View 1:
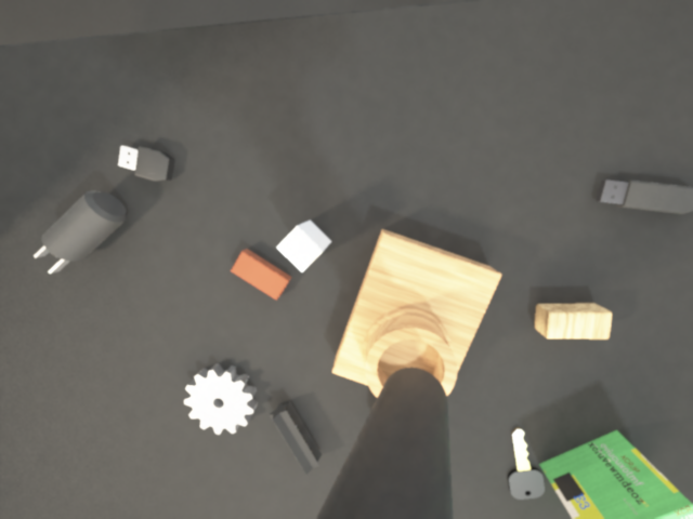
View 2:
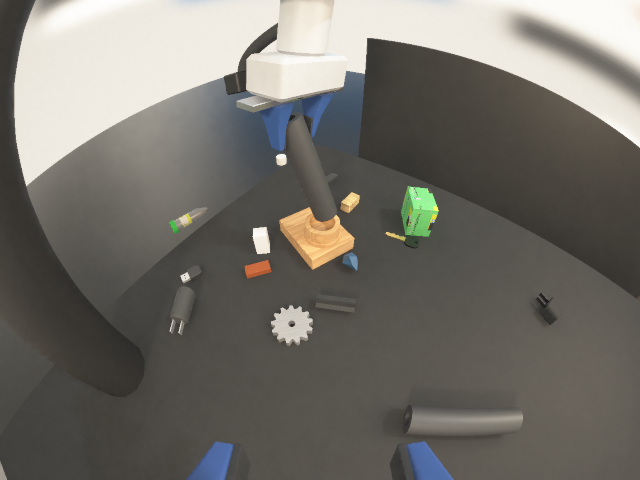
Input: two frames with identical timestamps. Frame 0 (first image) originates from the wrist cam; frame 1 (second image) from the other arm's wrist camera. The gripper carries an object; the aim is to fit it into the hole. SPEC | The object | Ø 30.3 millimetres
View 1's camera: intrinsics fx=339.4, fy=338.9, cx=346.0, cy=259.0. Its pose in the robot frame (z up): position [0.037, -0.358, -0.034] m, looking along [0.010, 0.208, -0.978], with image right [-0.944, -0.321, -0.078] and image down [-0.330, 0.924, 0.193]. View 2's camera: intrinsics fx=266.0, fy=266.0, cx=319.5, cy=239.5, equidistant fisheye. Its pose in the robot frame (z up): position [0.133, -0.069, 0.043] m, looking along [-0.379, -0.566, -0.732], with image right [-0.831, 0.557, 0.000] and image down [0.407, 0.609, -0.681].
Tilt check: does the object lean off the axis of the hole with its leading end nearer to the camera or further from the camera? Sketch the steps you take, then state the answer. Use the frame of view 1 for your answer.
Leading end at x=413, y=400
50 mm back along its center line: x=401, y=457
If it were straight, that would be at x=431, y=493
The difference has a component of 34.3 px nearer to the camera
At about 2.7 px/mm, that's 34.3 / 2.7 = 12.7 mm
Its tail end leans asin(12.7 / 50) = 15° that way, so its leading end points further from the camera
So: Further

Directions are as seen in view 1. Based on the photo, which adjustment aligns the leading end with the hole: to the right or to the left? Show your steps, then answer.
Leading end at x=413, y=400, hole at x=410, y=370
Gap along the axis ≈ 18.1 mm
Pushed straight in, it lands at x=409, y=379
Its miss has a component of 2.5 px to the left
Scale that way ≈ 1.96 px/mm
Offset = 2.5 / 1.96 = 1.3 mm
So: Right

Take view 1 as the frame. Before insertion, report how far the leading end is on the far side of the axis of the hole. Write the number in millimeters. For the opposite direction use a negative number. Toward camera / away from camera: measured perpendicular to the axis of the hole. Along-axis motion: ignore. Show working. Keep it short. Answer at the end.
View 1: leading end at x=413, y=400, hole at x=410, y=370
View 2: leading end at x=325, y=213, hole at x=322, y=221
Let g be the gap along the axis, d the offset away from view 1's camera, and s the offset to the right in view 1
s ≈ -1.3 mm
In view 1 it looks 13.0 mm out along the axis: 0.49 g + 0.87 d + 0.01 s = 13.0
In view 2 it looks 11.1 mm out along the axis: 0.73 g - 0.28 d + 0.62 s = 11.1
Solving: g = 18.1 mm, d = 4.7 mm
So: 4.7

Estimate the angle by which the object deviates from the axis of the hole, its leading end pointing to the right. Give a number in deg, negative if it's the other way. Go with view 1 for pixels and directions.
8
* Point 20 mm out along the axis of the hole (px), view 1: x=415, y=393
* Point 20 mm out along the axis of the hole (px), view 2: x=322, y=210
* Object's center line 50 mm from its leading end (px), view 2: x=313, y=182
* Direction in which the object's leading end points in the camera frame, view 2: [0.29, 0.63, 0.72]
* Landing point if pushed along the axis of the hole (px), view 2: x=325, y=223

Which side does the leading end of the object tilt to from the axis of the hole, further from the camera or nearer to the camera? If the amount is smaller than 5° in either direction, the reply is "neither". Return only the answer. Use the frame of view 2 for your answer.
neither

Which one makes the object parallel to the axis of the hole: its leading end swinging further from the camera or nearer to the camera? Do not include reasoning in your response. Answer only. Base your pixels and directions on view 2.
Nearer

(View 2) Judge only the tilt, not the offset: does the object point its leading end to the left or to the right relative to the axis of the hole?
Right

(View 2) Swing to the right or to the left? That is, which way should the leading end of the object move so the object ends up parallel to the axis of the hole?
Left
